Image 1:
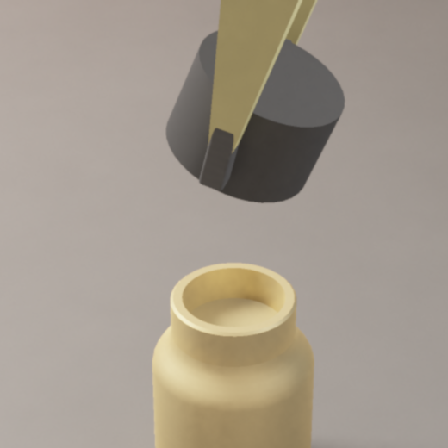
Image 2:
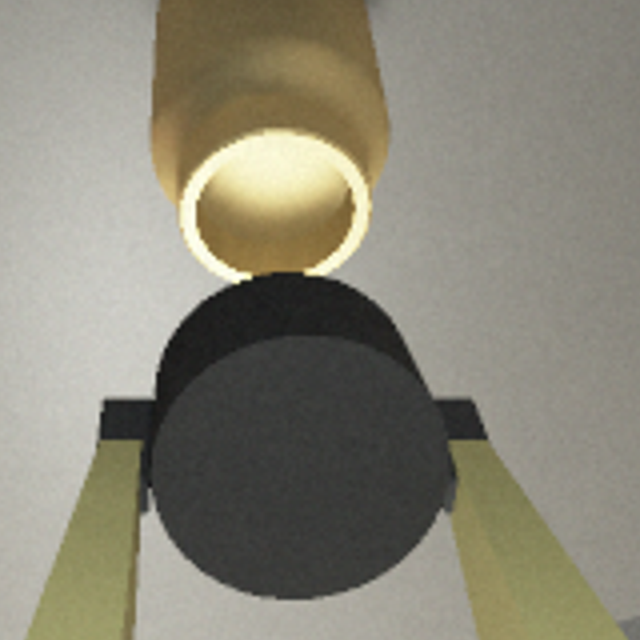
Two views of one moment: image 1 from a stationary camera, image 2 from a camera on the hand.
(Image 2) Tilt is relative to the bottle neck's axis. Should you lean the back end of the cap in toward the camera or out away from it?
away
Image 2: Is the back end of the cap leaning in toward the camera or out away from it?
toward
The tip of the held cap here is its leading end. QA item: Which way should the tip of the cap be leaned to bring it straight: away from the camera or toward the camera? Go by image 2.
The tip should be leaned 22° toward the camera.
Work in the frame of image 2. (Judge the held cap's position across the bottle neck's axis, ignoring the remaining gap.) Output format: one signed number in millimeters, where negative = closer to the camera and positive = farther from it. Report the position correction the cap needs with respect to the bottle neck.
0.7
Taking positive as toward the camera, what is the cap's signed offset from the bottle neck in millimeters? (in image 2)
+0.7 mm
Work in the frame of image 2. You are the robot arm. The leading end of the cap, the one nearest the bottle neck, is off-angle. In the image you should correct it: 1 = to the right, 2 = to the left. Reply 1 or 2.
1
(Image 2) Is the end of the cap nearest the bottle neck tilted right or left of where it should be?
left
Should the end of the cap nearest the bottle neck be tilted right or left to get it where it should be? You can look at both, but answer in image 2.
right
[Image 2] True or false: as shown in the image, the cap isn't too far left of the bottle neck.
False
